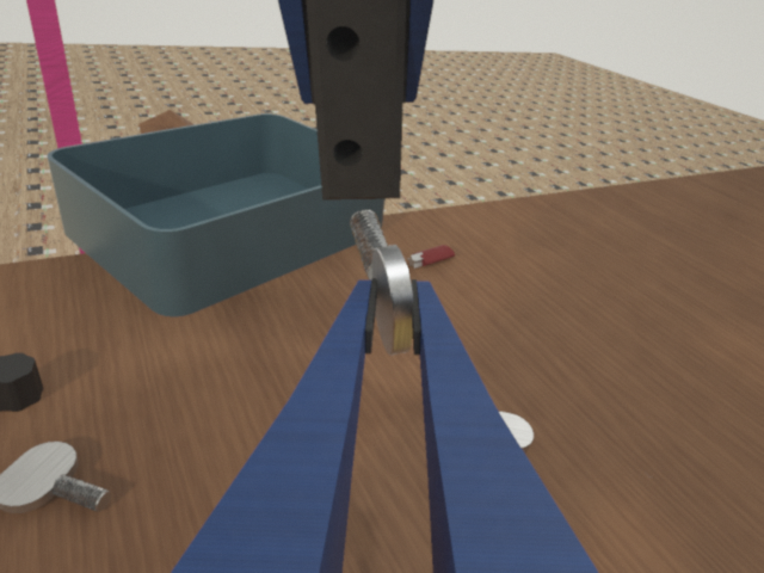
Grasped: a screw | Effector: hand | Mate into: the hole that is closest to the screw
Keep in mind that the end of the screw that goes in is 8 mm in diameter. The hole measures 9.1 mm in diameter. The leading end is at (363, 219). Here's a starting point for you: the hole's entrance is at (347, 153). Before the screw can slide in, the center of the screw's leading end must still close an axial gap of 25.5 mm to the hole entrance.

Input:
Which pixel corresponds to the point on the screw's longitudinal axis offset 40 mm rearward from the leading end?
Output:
(402, 333)
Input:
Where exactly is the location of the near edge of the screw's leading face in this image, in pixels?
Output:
(363, 209)
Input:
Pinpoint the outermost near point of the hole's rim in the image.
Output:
(347, 139)
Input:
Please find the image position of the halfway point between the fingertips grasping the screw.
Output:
(393, 288)
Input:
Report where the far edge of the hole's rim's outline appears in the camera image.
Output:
(348, 166)
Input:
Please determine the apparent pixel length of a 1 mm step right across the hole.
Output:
3.3
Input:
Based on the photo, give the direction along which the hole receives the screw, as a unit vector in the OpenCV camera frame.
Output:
[-0.04, -0.68, 0.74]
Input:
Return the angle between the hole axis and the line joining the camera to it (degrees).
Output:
29 deg
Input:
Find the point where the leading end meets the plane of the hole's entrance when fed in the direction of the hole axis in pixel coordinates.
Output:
(362, 171)
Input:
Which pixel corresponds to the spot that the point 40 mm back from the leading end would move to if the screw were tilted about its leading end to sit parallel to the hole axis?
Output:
(365, 323)
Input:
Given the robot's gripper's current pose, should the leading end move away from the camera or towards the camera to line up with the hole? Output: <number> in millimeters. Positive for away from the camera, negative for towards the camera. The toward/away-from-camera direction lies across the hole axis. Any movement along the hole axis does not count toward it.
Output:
-6
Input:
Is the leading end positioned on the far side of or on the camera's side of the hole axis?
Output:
far side
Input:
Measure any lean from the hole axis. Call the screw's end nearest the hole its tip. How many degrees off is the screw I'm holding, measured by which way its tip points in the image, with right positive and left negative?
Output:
-13°
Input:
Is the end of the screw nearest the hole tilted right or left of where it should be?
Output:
left
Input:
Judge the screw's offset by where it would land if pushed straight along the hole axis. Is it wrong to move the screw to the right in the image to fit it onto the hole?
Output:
Yes
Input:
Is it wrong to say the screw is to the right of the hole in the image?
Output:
No
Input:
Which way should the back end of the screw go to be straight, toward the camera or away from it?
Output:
Toward the camera, by 7°.
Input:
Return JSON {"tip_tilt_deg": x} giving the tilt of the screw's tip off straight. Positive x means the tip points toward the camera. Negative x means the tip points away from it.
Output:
{"tip_tilt_deg": 7}
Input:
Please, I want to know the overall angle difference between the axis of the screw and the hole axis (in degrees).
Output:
14 deg
